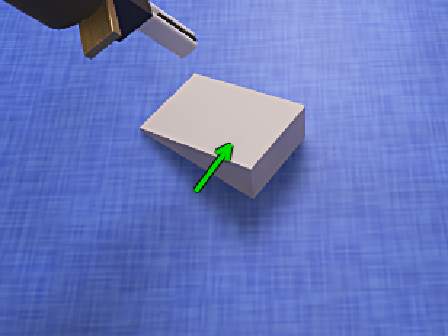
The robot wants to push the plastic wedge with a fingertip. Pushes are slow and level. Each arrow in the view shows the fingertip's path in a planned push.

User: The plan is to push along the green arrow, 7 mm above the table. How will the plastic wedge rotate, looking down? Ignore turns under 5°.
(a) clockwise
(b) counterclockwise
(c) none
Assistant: c
